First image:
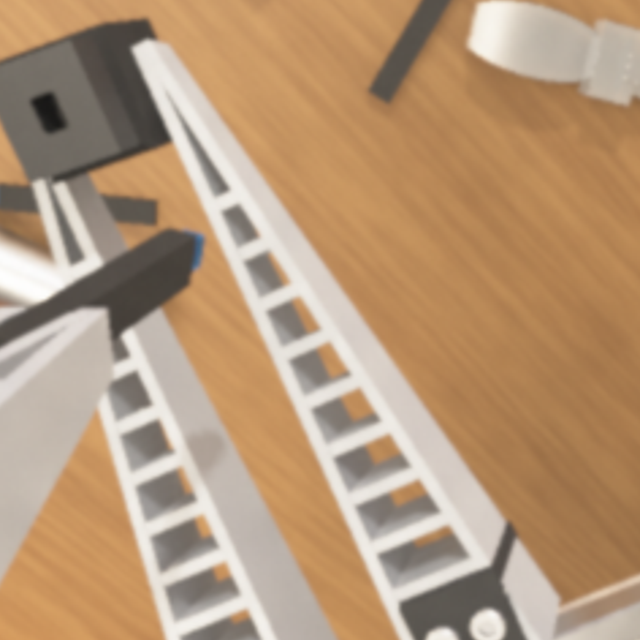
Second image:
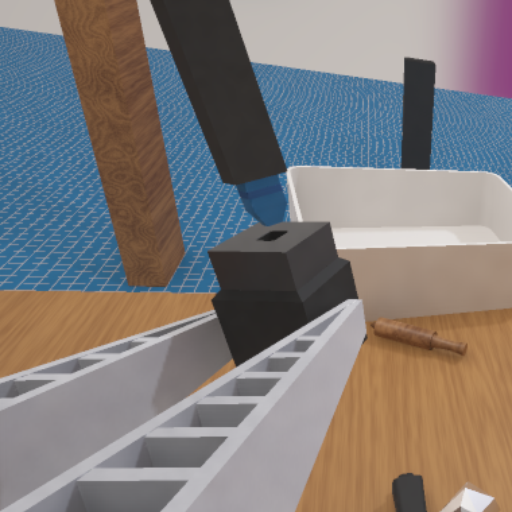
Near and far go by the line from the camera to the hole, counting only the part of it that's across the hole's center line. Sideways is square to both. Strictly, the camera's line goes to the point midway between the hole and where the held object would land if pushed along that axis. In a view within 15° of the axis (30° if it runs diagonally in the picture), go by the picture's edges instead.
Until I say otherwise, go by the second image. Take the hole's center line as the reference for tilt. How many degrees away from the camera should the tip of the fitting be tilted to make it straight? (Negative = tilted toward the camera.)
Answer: 2°

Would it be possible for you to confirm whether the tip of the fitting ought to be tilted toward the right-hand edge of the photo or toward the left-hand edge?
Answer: It ought to be tilted toward the left-hand edge.

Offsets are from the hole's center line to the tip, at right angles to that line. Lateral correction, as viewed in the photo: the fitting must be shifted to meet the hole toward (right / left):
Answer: Left

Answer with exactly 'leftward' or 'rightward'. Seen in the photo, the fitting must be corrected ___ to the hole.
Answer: leftward

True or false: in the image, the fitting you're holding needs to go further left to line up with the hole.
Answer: True

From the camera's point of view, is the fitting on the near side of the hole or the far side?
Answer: The near side.

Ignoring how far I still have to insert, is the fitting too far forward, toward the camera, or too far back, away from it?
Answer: It's too far forward.

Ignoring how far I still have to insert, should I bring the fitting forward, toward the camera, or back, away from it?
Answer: I should bring it back.
